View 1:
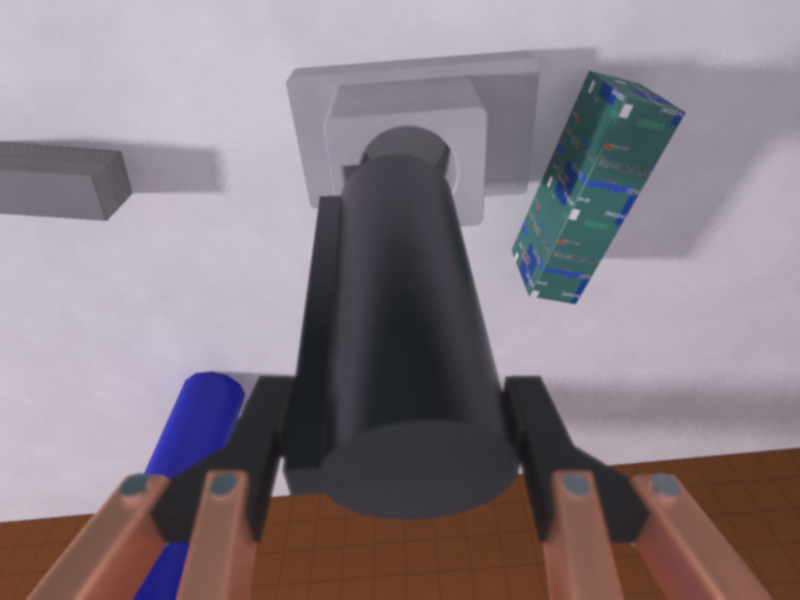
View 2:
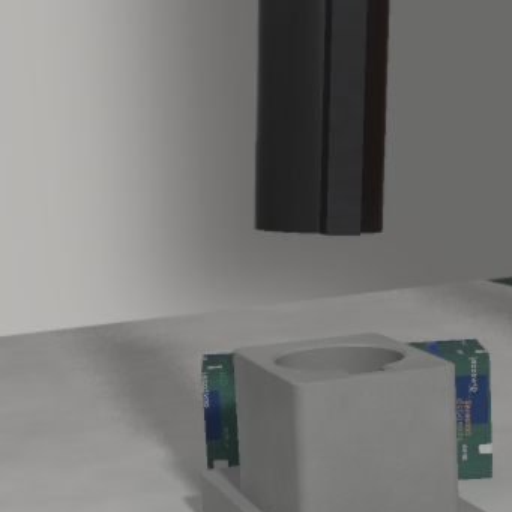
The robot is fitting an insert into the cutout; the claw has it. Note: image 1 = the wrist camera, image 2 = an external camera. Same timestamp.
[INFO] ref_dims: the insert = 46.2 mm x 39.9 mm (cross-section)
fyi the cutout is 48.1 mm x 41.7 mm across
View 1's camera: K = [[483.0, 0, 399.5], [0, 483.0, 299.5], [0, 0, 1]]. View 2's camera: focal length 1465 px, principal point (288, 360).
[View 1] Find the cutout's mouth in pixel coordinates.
(408, 176)
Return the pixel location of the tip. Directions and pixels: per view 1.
(396, 207)
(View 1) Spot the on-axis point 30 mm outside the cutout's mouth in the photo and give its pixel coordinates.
(411, 208)
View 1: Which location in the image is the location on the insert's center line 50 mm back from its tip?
(404, 304)
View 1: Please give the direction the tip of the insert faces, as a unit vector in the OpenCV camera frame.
[-0.05, -0.68, 0.73]
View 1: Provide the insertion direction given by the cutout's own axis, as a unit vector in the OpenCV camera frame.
[-0.02, -0.61, 0.79]
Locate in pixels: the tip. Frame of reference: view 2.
(318, 229)
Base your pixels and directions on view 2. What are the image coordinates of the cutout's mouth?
(339, 356)
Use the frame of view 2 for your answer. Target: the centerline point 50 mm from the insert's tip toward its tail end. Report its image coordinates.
(322, 65)
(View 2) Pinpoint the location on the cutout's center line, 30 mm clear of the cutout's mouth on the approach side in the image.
(334, 263)
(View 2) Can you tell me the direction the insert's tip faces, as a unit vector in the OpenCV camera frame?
[-0.02, 0.99, 0.15]
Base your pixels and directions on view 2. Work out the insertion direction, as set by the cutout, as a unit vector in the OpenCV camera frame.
[0.05, 0.98, 0.20]
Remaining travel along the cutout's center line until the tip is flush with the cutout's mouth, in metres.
0.0417 m
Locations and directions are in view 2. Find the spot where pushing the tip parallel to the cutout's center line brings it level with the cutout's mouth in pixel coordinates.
(324, 361)
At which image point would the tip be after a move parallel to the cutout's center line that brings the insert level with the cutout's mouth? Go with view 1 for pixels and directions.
(395, 161)
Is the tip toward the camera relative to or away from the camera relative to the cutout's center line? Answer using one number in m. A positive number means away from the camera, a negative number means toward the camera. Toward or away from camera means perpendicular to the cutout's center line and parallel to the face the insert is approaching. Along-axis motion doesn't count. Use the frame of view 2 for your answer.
-0.0074
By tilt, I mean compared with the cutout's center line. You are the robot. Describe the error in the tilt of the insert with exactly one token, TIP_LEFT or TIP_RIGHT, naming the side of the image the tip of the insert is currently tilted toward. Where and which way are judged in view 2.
TIP_LEFT
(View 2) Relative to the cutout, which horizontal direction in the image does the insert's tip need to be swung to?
Right
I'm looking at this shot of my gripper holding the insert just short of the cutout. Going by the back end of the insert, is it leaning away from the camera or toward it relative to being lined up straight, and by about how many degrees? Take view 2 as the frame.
Away from the camera, 3°
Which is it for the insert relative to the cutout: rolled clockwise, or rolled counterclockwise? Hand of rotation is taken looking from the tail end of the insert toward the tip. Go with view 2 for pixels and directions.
Clockwise
